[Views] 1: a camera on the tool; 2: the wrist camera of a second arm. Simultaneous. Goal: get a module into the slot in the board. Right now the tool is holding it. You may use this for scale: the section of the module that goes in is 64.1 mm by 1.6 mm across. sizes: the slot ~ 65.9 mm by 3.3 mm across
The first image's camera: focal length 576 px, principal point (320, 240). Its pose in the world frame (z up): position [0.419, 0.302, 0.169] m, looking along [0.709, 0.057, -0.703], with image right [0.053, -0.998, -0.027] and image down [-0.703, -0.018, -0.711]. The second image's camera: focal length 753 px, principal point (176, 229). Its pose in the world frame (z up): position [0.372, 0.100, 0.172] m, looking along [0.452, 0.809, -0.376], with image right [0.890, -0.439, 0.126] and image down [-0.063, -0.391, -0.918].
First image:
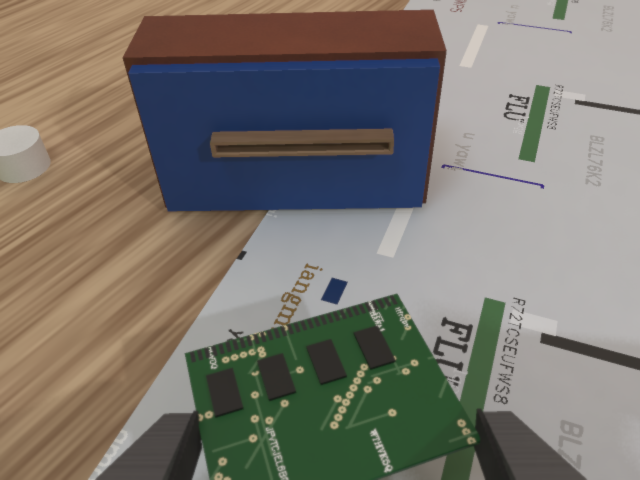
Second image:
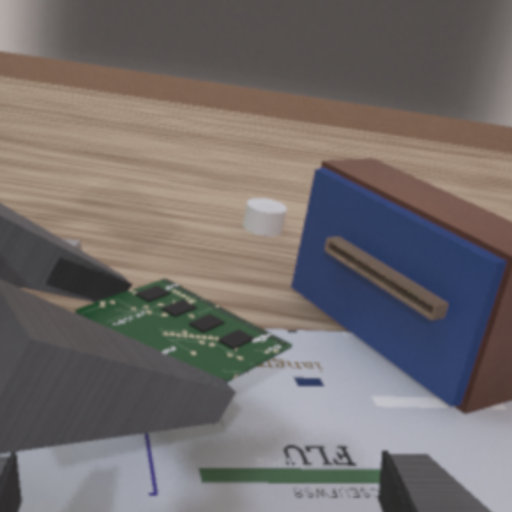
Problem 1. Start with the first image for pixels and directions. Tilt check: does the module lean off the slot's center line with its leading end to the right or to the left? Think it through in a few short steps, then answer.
Leading end at (295, 323)
30 mm back along its center line: (329, 411)
If it were straight, that would be at (290, 418)
The difference has a component of 38.2 px to the right
At about 3.94 px/mm, that's 38.2 / 3.94 = 9.7 mm
Its tail end leans asin(9.7 / 30) = 19° that way, so its leading end points to the left
Answer: Left
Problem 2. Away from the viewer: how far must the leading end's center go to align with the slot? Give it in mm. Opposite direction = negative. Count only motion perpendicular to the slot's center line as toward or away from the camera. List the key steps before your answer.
The first image: leading end at (295, 323), slot at (302, 148)
The second image: leading end at (224, 310), slot at (375, 275)
Let g be the gap along the axis, d the offset away from the first image's camera, and s the offset to the right in the first image
s ≈ 0.6 mm
In the first image it looks 50.1 mm out along the axis: 0.58 g + 0.81 d = 50.1
In the second image it looks 4.7 mm across the axis (down is positive): 0.8 d + 0.6 s = 4.7
Solving: g = 78.8 mm, d = 5.4 mm
Answer: -5.4
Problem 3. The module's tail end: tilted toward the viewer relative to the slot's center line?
Yes
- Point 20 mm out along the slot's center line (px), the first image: (300, 181)
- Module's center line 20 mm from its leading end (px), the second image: (191, 324)
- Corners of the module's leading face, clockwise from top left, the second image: (167, 278), (290, 342), (289, 346), (167, 282)
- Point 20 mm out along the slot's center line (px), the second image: (341, 280)
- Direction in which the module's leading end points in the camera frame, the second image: [0.66, -0.19, 0.72]
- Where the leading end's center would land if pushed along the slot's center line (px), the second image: (373, 287)
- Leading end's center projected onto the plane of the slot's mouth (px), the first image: (303, 160)
